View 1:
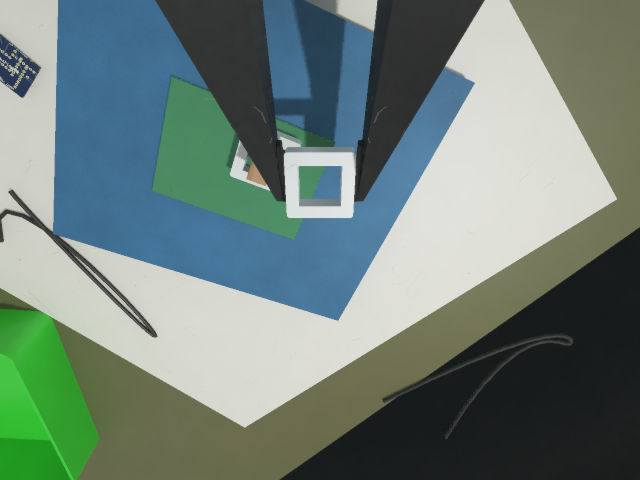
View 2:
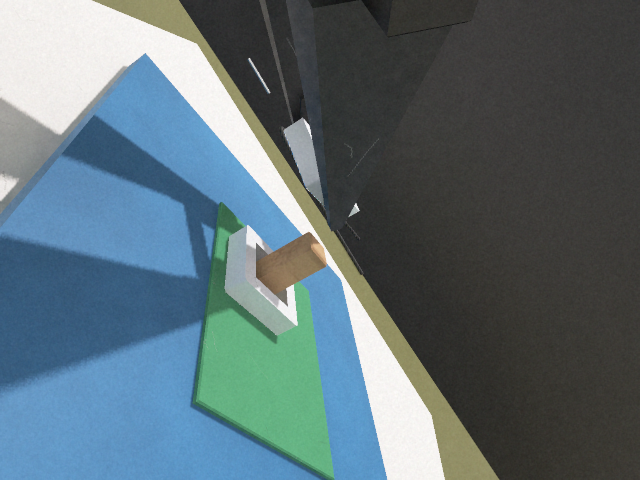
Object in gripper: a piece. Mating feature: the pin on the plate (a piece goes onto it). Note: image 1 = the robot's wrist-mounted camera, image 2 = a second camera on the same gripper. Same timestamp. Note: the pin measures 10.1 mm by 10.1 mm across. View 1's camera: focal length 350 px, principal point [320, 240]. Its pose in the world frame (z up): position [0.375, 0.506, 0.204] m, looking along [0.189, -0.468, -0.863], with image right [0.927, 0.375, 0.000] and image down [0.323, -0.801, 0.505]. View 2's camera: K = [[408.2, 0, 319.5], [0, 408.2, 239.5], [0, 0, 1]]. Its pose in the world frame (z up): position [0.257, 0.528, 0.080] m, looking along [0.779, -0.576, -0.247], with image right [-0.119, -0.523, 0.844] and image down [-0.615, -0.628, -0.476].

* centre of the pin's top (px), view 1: [258, 174]
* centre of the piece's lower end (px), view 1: [320, 179]
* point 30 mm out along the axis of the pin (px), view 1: [247, 199]
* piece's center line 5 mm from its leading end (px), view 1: [320, 183]
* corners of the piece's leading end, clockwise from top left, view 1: [285, 146], [354, 146], [351, 209], [288, 209]
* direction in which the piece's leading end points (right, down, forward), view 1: [0.00, -0.50, 0.86]
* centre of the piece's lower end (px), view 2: [312, 177]
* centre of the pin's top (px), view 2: [319, 248]
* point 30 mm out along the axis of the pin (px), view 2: [393, 206]
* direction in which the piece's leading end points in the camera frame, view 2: [-0.84, 0.48, 0.25]
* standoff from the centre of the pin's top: 7.7 mm
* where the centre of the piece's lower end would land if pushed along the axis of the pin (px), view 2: [296, 187]
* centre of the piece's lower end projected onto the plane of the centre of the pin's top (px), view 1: [320, 174]
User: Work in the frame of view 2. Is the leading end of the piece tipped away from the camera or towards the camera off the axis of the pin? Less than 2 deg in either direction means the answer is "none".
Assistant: none
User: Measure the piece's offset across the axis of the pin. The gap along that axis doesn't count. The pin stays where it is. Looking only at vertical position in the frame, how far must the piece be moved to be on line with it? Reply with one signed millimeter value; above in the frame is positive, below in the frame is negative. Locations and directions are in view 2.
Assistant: -24.0 mm
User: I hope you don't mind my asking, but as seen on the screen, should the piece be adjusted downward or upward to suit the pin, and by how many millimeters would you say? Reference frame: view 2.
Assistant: Downward, 24.0 mm
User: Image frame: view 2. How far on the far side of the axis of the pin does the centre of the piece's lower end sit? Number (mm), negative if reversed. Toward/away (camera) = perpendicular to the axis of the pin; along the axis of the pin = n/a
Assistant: 17.1
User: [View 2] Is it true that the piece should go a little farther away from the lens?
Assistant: No
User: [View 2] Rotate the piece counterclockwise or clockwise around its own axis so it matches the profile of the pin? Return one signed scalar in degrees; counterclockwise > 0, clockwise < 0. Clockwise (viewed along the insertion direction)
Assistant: -22
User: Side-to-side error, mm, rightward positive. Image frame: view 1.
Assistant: 28.5 mm
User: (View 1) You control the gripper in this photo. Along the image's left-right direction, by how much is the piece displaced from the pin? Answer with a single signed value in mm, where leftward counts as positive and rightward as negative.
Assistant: -28.5 mm
